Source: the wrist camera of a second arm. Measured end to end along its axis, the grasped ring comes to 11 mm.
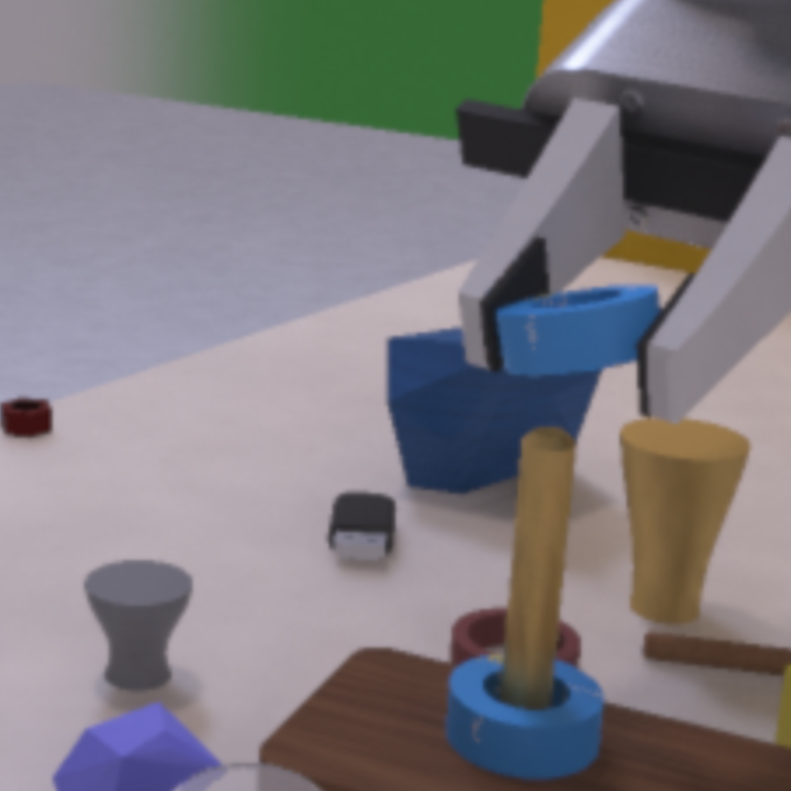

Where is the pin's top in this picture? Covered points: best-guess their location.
(550, 431)

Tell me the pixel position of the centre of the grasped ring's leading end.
(584, 358)

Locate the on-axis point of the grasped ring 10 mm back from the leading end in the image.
(577, 306)

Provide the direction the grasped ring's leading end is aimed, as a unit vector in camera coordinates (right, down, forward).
[0.17, 0.97, 0.15]

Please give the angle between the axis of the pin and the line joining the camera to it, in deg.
71°

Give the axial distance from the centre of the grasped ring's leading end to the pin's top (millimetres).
12 mm

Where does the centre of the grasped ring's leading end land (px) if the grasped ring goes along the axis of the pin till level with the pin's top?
(578, 419)

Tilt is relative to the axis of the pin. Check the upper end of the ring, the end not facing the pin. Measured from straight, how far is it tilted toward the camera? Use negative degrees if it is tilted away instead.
-7°

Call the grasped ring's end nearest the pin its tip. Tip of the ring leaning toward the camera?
Yes

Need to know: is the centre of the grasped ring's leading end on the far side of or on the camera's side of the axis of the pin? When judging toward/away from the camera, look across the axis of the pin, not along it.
Far side

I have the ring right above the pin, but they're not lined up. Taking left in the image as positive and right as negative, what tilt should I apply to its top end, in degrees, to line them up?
-13°

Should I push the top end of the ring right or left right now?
Right
